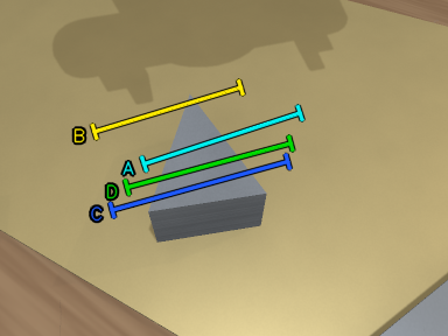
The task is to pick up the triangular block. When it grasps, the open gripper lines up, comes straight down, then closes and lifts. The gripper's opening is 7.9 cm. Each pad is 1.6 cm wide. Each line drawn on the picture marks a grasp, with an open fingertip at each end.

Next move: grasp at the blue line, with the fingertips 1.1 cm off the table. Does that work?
Yes.
